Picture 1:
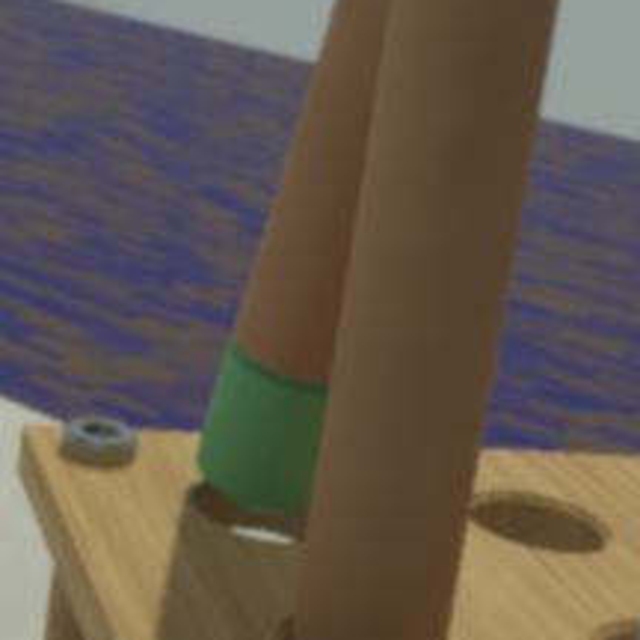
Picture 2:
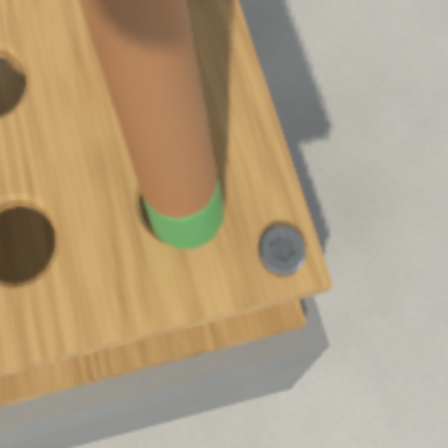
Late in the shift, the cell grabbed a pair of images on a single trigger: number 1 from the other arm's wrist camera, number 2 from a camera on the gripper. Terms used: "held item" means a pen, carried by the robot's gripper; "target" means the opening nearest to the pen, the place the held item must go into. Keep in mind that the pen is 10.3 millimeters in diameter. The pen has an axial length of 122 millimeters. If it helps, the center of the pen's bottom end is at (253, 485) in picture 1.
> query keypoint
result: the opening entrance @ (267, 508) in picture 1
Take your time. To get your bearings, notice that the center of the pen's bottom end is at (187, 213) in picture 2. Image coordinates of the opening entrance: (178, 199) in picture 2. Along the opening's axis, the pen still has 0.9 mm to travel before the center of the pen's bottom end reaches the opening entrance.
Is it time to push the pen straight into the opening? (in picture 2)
No. Tilt the pen's top 8° right and 5° closer to the camera, pivoting on its leading end. Shift the pen 1.4 mm left and 1.9 mm farther from the camera. Then guide it straight in.
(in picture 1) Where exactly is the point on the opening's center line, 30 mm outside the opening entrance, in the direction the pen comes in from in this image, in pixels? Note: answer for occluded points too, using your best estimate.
(324, 140)
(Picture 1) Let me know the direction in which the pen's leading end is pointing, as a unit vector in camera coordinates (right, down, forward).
[-0.25, 0.93, 0.29]
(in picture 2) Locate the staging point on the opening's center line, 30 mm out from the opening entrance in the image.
(186, 127)
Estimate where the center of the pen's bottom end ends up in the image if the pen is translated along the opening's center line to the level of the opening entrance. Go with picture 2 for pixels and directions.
(186, 215)
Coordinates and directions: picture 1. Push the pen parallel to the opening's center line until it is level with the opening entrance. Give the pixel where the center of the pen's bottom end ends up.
(252, 495)
